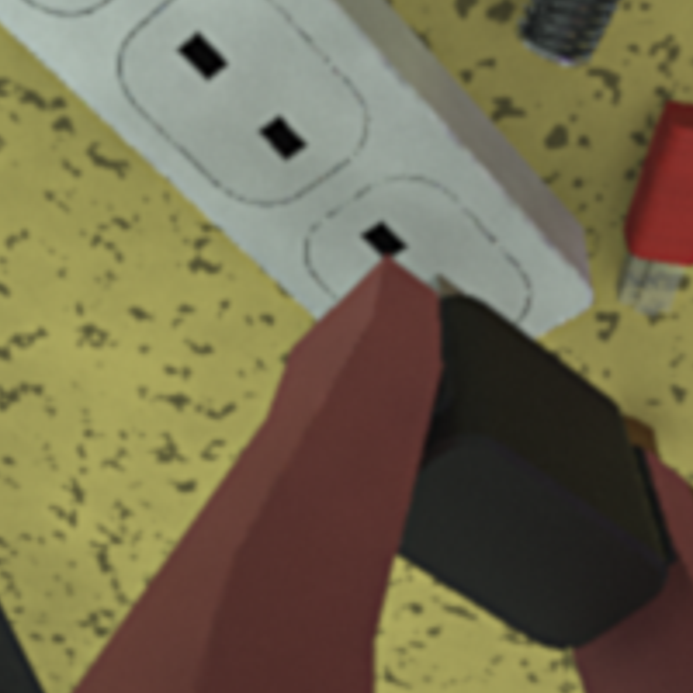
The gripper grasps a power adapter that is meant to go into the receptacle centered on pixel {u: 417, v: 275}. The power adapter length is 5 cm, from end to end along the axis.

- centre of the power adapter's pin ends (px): [490, 323]
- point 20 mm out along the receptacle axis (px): [411, 339]
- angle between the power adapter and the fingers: 0°
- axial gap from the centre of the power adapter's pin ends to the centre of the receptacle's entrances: 2.90 cm
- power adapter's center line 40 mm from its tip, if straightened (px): [490, 510]
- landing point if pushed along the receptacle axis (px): [489, 229]
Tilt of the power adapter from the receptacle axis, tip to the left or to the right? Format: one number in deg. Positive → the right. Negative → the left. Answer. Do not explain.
-4
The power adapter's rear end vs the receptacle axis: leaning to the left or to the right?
right
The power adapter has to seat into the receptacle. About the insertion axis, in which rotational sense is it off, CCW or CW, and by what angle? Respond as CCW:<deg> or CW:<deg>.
CCW:9
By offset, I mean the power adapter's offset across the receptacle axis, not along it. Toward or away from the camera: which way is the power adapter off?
Toward the camera
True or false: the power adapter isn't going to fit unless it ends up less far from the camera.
False
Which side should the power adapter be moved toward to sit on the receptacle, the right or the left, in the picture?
left
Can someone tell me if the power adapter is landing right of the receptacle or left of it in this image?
It's landing right of it.
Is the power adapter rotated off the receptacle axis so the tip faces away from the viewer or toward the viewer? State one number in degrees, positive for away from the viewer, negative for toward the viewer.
+4
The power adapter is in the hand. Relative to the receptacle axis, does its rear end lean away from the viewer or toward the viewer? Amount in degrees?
toward, 4°
